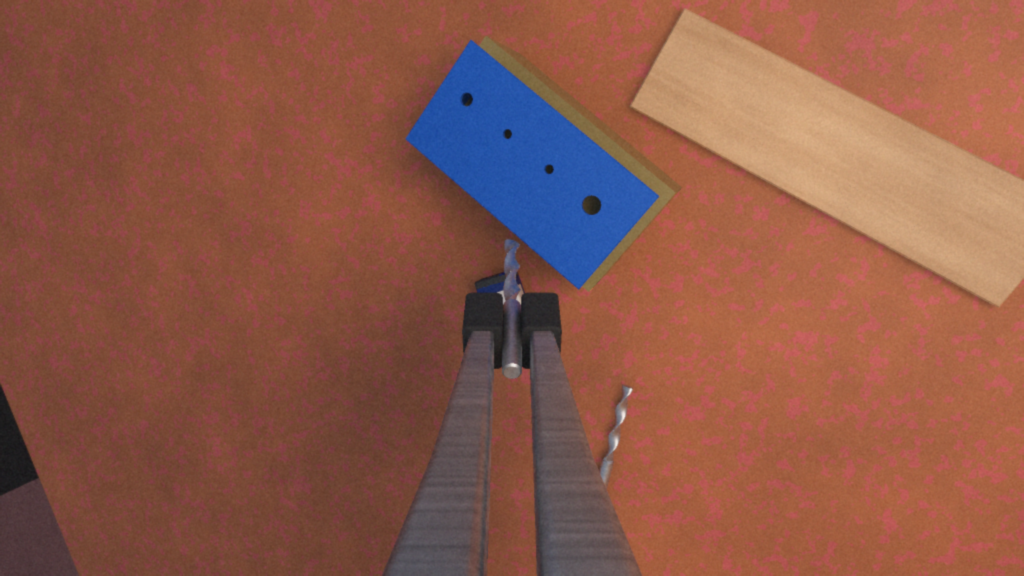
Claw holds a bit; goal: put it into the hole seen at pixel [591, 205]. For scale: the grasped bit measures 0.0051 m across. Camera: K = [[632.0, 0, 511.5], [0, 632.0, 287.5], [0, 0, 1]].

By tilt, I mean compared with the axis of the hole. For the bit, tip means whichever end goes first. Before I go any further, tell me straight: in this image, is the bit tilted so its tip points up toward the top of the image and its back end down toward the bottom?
Yes
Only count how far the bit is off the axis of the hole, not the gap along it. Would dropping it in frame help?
No
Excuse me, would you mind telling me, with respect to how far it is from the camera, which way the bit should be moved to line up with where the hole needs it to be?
Nearer the camera
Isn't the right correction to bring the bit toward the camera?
Yes
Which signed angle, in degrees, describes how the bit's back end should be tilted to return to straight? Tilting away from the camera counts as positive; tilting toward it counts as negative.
+7.1°
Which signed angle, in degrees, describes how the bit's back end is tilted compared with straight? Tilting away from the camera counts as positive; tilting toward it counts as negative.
-7.1°
